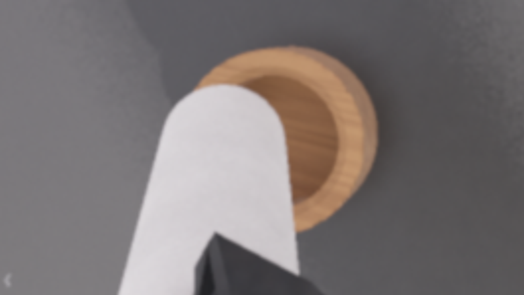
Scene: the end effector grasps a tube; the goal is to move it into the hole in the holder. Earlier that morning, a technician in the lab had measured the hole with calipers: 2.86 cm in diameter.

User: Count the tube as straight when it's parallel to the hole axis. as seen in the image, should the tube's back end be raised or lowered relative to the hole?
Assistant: it should be raised.
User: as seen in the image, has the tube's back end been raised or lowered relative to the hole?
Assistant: it's been lowered.
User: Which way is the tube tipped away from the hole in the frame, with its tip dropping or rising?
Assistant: rising
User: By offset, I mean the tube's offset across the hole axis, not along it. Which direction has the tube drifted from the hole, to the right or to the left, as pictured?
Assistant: It has drifted to the left.
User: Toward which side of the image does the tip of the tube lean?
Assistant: Left
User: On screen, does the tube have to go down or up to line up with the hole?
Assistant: Down
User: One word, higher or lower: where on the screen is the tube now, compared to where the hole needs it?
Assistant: higher
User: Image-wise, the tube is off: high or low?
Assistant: High
